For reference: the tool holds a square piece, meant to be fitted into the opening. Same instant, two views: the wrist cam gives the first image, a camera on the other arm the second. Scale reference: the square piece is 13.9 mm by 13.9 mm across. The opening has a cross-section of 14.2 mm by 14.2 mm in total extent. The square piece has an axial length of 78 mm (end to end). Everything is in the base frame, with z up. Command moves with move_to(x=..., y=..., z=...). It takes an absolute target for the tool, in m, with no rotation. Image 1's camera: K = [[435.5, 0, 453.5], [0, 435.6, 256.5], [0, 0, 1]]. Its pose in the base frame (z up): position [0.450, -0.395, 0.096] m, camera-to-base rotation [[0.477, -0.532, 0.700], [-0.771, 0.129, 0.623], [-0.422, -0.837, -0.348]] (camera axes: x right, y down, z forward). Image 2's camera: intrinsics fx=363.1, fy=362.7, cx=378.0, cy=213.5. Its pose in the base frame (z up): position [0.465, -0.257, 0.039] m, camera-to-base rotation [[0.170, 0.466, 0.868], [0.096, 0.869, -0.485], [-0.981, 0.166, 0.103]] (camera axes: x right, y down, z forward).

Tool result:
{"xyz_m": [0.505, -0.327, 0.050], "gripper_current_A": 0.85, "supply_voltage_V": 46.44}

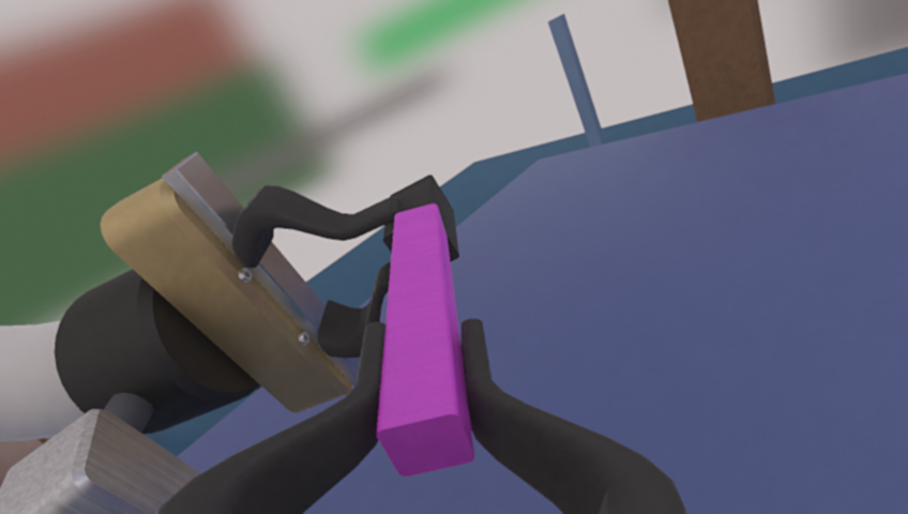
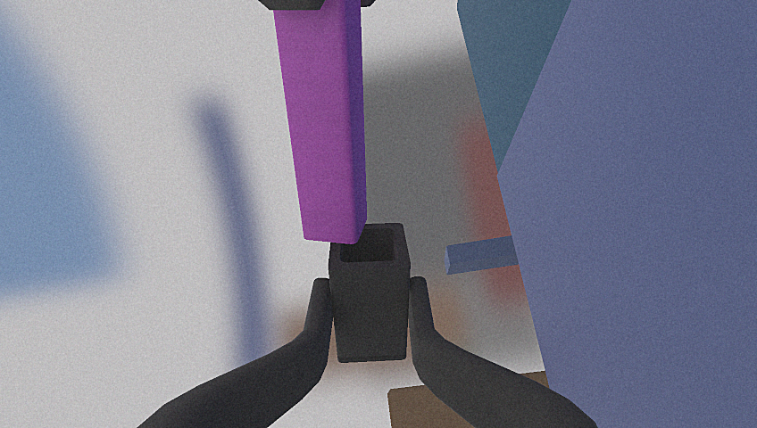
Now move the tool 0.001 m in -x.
move_to(x=0.504, y=-0.327, z=0.050)
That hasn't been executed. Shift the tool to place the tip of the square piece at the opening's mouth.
move_to(x=0.506, y=-0.321, z=0.042)
